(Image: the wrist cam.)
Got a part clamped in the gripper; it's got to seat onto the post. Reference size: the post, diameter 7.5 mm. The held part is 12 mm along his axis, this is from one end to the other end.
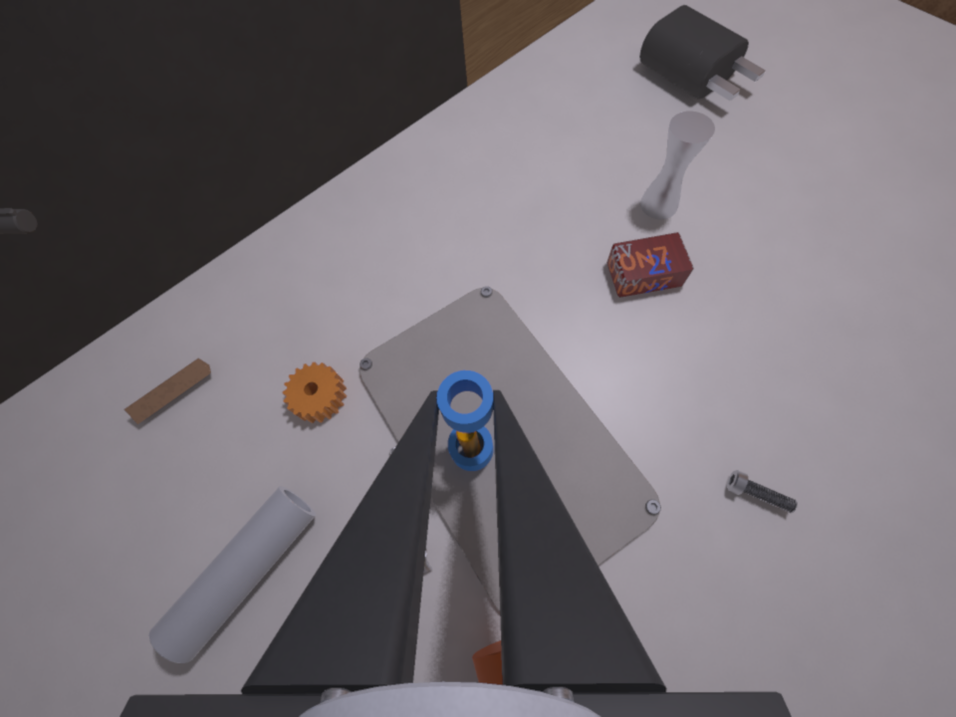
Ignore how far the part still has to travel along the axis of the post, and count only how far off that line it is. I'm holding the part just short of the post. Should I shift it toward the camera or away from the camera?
I should shift it toward the camera.

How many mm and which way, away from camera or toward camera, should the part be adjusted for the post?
5 mm toward the camera.

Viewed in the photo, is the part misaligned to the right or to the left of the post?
Right

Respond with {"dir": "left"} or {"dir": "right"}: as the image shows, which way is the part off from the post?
{"dir": "right"}
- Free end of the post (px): [465, 432]
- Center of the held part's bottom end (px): [467, 407]
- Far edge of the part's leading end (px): [459, 383]
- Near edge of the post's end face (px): [468, 440]
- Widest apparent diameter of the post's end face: 17 px
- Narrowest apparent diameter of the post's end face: 17 px
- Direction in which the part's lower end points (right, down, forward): [0.04, 0.39, 0.92]
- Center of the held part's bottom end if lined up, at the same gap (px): [463, 424]
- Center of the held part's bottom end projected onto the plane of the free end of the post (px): [469, 416]
